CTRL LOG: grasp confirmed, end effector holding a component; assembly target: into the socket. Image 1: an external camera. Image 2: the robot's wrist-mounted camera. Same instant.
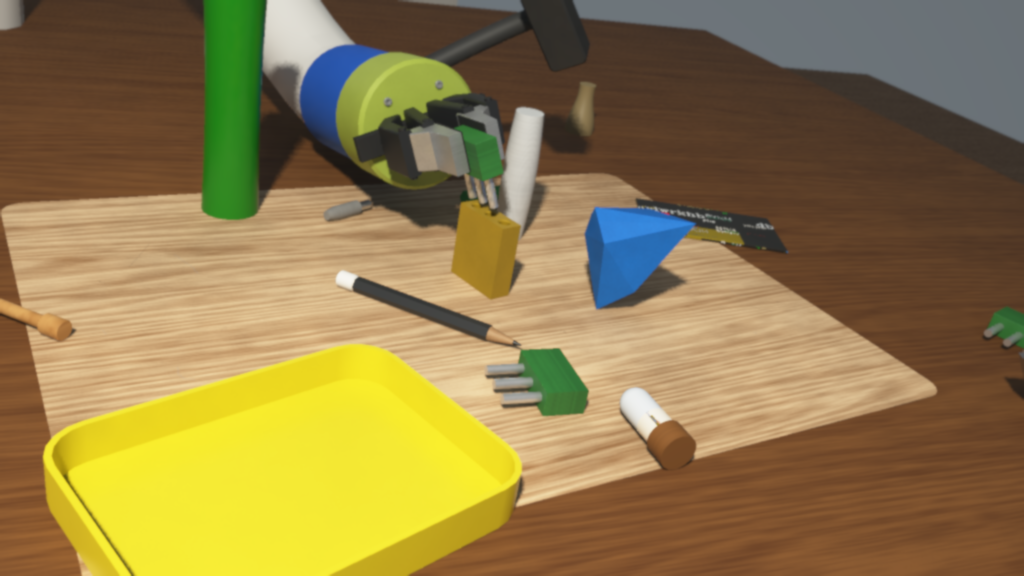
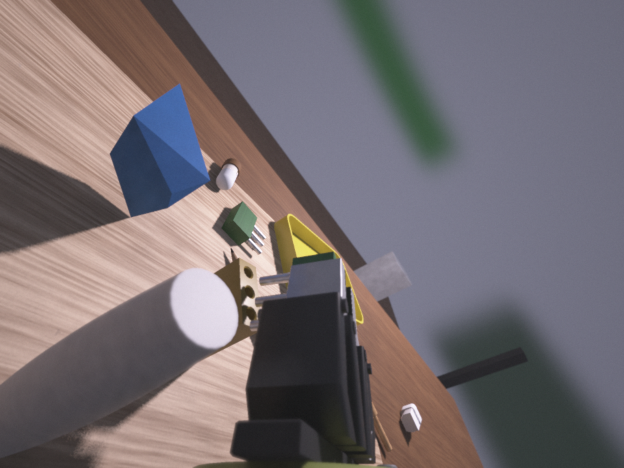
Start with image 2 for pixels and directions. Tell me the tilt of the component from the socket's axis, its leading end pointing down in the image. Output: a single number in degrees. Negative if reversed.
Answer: -19

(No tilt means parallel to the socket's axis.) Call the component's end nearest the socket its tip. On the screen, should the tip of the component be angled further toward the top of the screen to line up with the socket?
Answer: No

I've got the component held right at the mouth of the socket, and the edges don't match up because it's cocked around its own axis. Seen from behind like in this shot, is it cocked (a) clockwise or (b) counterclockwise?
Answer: a

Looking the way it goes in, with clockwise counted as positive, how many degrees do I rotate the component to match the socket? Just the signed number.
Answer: -9

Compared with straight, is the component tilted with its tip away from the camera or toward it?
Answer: It's tilted with its tip toward the camera.

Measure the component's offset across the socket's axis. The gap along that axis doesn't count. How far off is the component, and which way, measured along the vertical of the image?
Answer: 6.0 mm toward the bottom

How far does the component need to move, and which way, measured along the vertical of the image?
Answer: 6.0 mm toward the top

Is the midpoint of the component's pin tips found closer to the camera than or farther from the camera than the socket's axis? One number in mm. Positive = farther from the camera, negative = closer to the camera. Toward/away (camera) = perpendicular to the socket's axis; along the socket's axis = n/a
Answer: -5.0

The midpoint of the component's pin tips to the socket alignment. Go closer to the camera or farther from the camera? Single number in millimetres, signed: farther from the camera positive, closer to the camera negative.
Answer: 5.0

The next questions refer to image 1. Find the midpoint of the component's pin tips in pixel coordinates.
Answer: (483, 201)

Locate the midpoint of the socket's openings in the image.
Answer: (490, 213)

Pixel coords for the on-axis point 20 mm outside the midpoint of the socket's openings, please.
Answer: (496, 180)

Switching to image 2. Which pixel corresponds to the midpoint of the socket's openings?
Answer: (250, 291)

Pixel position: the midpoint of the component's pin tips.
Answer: (256, 302)

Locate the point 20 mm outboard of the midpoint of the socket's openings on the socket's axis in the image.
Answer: (281, 274)

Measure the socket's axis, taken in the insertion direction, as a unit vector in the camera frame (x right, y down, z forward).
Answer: [-0.82, 0.49, 0.29]

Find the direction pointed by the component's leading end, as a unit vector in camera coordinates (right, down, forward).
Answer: [-0.96, 0.17, 0.23]

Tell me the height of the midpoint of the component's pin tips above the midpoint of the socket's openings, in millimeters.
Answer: 4.0 mm

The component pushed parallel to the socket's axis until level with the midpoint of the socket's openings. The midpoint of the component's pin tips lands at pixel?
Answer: (250, 305)

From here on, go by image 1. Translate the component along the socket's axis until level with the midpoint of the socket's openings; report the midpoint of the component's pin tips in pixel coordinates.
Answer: (482, 208)
